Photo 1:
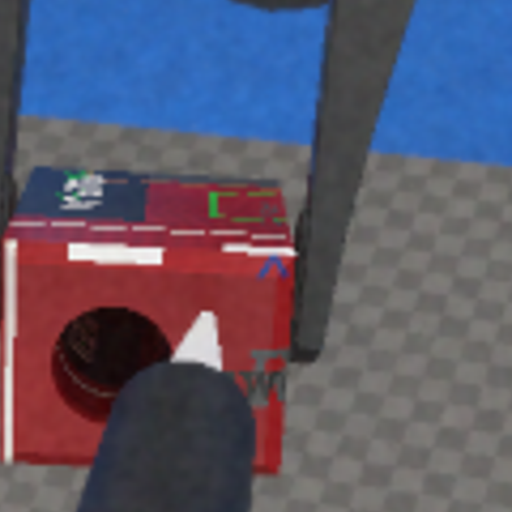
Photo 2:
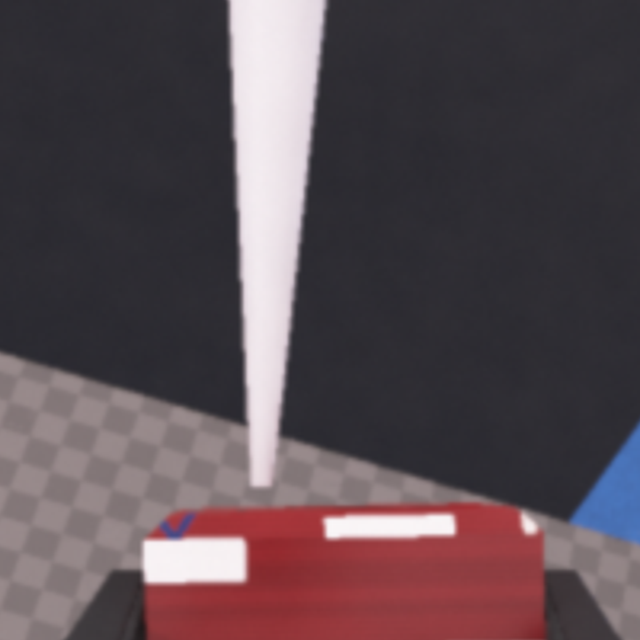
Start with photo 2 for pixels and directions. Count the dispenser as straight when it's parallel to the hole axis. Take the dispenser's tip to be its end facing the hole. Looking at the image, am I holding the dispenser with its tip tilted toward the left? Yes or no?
Yes
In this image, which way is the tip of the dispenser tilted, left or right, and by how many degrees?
Left, 3 degrees
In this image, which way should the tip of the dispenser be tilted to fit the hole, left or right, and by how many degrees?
Right, 3 degrees
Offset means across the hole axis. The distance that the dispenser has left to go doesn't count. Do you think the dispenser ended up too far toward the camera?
Yes
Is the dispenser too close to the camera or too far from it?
Too close
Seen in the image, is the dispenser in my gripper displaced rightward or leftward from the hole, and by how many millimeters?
Leftward, 12 mm
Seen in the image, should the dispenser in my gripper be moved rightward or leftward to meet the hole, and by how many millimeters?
Rightward, 12 mm
